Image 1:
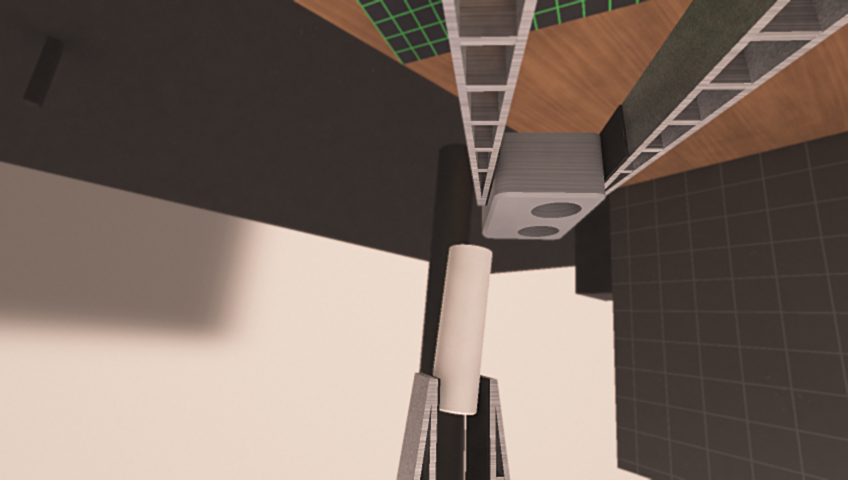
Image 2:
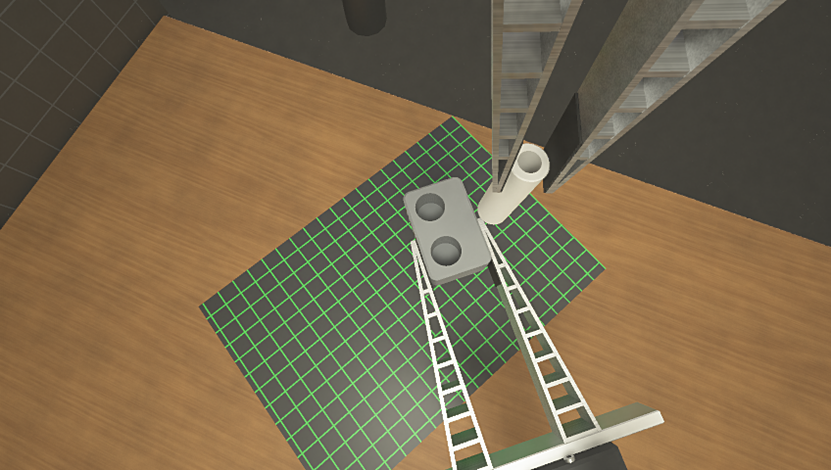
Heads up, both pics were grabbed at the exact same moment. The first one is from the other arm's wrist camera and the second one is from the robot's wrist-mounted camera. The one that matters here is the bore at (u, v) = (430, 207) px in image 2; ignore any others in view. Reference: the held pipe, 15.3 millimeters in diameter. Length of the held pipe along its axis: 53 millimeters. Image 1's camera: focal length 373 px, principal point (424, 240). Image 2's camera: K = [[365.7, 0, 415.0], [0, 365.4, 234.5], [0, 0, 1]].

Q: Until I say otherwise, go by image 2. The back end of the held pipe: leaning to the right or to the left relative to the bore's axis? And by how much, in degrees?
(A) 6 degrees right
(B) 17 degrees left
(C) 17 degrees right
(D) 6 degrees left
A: A
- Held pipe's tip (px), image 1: (470, 251)
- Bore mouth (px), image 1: (538, 231)
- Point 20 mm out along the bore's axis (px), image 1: (540, 280)
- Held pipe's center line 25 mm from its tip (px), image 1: (462, 321)
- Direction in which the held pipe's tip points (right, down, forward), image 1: [0.15, -0.95, 0.27]
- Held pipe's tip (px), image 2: (492, 209)
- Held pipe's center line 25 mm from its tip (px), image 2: (507, 191)
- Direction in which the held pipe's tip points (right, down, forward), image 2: [-0.05, 0.26, 0.96]
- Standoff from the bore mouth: 12 mm
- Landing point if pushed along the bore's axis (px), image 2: (489, 217)
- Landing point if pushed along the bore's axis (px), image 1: (470, 218)

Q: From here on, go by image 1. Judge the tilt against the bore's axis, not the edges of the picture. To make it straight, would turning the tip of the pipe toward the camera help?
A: Yes

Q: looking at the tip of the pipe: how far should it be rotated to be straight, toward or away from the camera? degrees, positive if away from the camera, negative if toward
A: -3°

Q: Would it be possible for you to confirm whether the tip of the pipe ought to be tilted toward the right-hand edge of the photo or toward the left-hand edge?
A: It ought to be tilted toward the left-hand edge.

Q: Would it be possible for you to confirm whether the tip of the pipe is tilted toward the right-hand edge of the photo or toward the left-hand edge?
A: It is tilted toward the right-hand edge.
